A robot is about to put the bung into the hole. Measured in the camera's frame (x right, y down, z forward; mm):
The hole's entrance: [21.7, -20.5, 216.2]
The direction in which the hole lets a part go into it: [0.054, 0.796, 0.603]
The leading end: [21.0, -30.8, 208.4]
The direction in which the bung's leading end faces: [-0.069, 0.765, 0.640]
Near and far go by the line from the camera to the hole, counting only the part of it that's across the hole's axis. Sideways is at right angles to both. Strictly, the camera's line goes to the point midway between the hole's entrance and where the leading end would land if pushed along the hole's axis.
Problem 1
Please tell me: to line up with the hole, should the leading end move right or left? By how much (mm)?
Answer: 0.0 mm

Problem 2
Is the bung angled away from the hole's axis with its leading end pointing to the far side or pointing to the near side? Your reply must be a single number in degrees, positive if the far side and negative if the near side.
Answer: 2

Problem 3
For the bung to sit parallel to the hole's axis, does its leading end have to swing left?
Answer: no
